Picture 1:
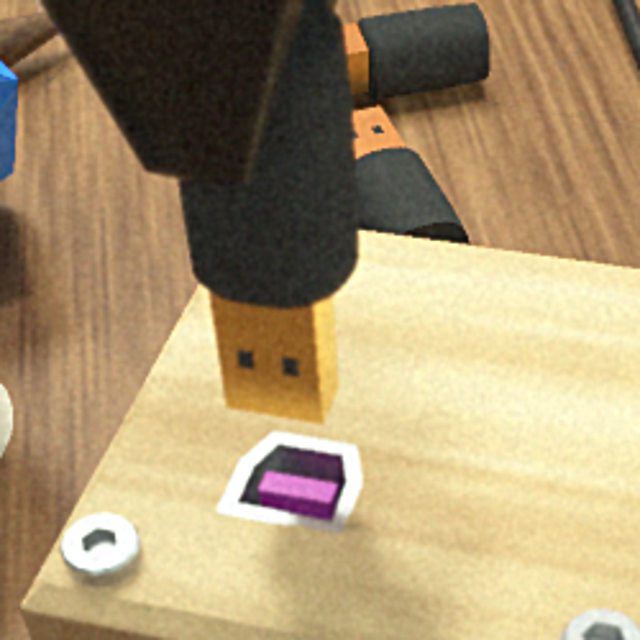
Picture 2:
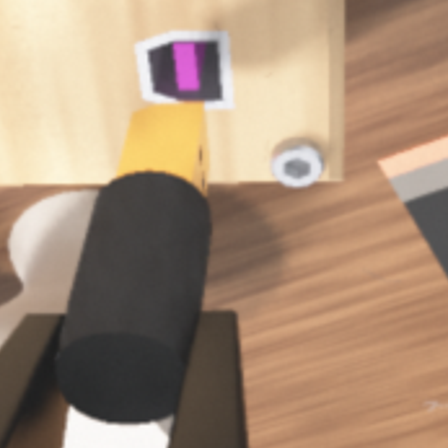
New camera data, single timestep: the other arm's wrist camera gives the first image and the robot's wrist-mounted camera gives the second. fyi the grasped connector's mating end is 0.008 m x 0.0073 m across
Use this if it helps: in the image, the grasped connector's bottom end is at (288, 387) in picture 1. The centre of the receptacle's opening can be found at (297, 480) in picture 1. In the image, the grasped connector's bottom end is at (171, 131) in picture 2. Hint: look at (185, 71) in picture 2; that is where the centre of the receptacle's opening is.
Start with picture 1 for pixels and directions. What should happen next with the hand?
It's lined up and straight, so guide it straight in.
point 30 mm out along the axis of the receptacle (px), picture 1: (263, 174)
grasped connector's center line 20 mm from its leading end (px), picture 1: (265, 168)
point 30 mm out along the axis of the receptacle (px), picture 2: (144, 281)
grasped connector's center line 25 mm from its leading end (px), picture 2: (132, 330)
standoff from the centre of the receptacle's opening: 10.4 mm
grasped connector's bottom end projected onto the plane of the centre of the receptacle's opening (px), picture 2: (183, 70)
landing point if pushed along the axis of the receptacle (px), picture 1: (298, 478)
